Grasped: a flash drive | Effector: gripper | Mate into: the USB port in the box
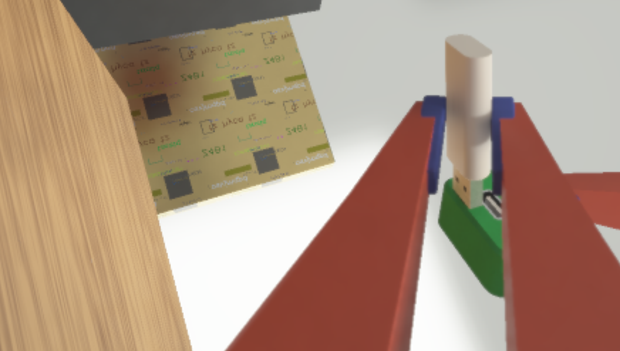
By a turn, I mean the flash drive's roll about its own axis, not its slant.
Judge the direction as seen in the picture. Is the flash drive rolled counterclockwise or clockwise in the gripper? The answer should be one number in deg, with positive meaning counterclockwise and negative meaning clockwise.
28

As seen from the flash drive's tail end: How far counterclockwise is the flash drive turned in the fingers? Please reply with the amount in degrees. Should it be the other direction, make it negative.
28

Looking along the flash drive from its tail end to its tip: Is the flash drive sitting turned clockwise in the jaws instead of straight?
No
